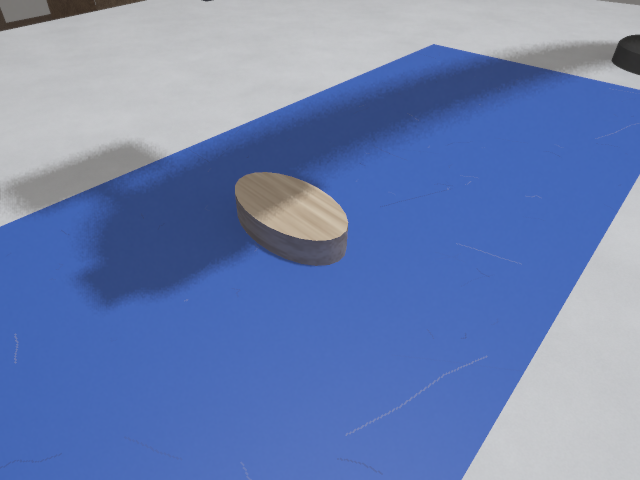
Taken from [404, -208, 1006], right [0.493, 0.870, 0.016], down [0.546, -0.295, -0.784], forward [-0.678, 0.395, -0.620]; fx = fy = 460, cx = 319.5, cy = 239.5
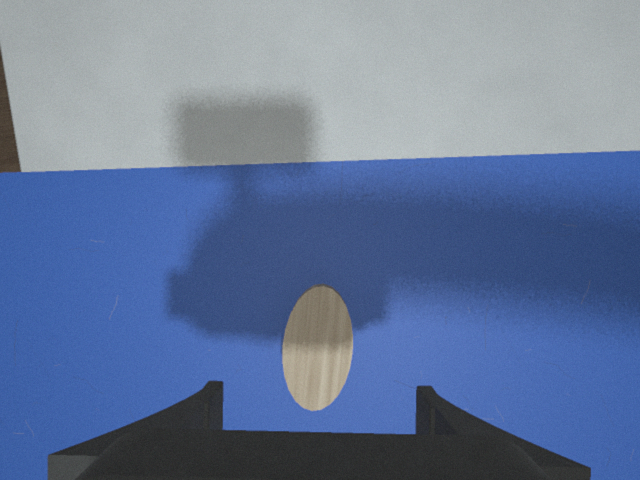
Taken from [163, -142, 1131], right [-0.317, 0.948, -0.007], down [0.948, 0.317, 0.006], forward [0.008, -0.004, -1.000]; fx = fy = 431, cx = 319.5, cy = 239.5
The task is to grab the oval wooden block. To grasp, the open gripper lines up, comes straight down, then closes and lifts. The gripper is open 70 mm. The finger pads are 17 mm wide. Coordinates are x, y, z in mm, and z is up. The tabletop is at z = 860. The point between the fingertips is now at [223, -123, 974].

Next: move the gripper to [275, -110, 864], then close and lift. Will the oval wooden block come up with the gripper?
No.

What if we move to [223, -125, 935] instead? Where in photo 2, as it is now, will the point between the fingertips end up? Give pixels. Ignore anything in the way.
[315, 373]

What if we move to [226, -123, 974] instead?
[317, 417]

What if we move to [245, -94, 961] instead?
[371, 472]

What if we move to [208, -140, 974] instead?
[288, 356]
